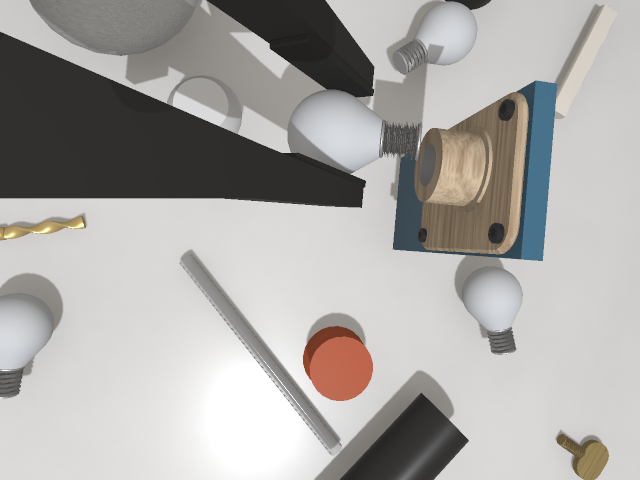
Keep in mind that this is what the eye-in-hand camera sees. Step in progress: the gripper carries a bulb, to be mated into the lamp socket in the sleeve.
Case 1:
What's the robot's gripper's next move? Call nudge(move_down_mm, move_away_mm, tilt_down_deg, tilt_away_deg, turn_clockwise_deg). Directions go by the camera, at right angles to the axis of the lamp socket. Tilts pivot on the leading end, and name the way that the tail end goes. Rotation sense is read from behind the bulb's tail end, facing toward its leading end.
nudge(6.7, -1.8, -3, -16, 0)
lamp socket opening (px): [427, 165]
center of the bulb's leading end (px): [419, 141]
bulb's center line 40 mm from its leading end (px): [293, 132]
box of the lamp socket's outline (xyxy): [419, 143, 435, 186]
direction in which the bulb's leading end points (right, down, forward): [0.98, 0.11, -0.14]
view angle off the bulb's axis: 87°
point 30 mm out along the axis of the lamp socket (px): [331, 153]
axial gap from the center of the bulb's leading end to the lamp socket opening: 2.9 mm
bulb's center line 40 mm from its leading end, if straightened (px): [290, 125]
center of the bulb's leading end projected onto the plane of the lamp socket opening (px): [429, 143]
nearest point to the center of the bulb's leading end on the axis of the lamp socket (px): [418, 164]
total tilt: 16°
